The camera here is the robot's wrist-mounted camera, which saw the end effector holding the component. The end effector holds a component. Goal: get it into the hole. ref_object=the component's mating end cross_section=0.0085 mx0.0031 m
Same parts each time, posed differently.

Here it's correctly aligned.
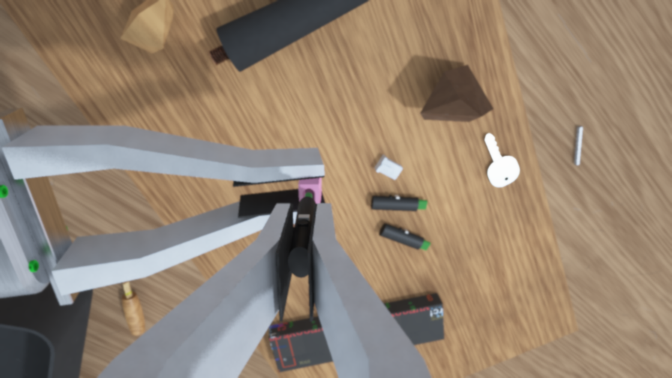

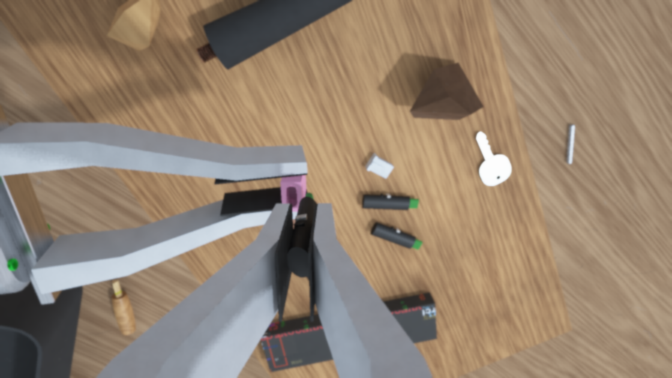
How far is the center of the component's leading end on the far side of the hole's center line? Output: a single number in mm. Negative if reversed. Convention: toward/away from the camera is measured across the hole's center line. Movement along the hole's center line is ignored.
0.1
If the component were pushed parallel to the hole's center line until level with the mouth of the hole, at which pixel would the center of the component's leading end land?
[310, 200]
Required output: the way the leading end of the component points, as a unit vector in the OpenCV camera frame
[0.03, -0.42, 0.91]
